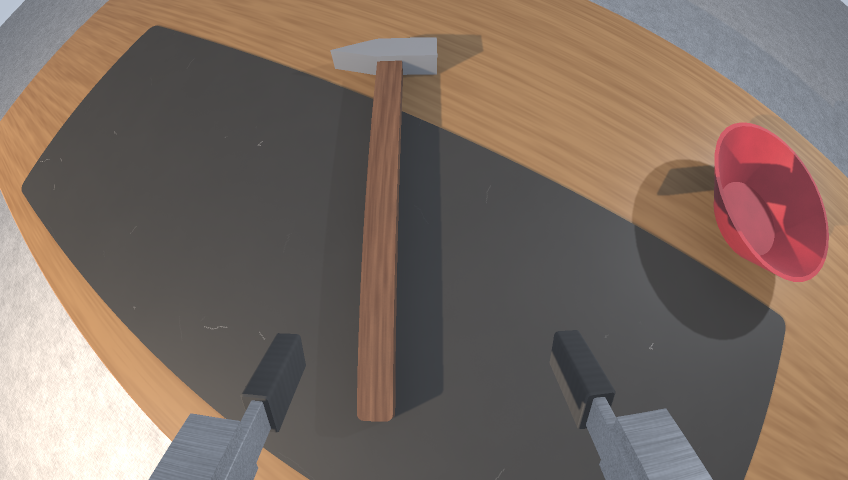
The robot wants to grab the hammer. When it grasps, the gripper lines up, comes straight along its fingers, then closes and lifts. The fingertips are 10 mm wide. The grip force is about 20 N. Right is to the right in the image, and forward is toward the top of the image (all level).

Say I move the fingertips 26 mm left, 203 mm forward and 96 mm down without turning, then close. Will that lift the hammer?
Yes.

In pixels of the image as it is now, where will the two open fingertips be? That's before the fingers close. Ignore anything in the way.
(340, 78) and (442, 74)

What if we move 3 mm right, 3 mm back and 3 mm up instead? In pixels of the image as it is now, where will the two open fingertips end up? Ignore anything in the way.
(309, 359) and (562, 355)

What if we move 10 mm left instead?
(273, 349) and (519, 350)

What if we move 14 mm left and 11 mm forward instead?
(266, 314) and (506, 315)

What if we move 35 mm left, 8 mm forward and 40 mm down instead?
(254, 336) and (434, 340)
